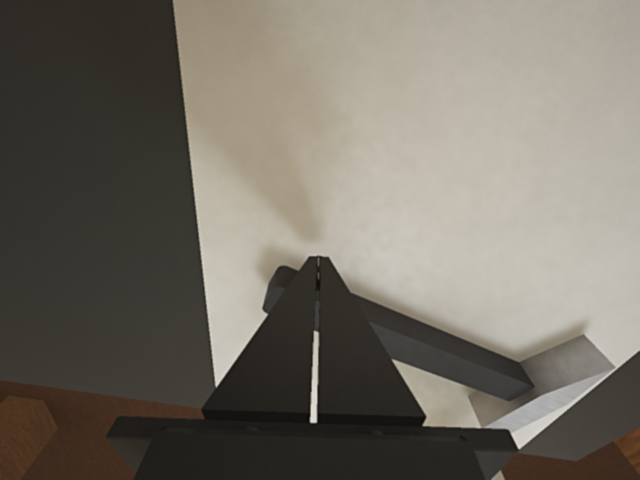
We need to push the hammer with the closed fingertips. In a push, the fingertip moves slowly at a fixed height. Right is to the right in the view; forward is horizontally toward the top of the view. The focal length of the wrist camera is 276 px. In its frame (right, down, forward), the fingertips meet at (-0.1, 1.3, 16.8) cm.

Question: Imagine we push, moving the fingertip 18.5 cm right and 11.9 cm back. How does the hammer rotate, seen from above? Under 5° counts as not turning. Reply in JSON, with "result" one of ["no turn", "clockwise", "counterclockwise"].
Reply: {"result": "clockwise"}

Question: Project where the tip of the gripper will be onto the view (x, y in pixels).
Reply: (541, 379)

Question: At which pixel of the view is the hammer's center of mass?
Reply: (512, 387)

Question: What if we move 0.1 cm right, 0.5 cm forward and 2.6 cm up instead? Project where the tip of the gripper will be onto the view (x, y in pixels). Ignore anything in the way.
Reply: (319, 284)

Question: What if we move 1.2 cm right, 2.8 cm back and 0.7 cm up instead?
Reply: (337, 304)
